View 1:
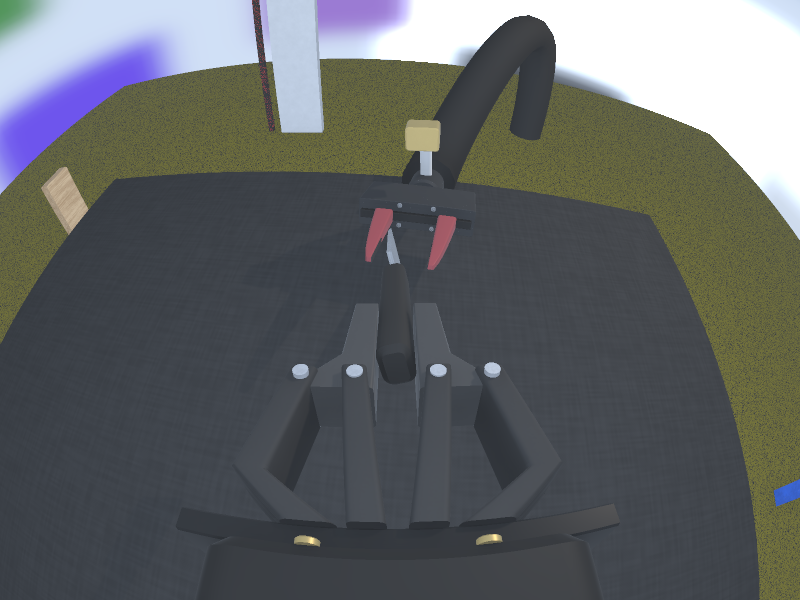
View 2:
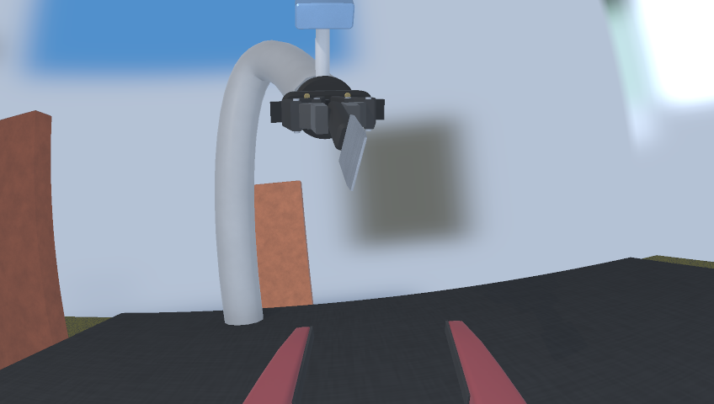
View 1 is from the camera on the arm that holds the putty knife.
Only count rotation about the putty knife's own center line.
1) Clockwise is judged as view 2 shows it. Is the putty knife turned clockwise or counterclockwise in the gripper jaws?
clockwise

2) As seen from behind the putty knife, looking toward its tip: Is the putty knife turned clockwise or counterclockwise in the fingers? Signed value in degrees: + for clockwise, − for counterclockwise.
-13
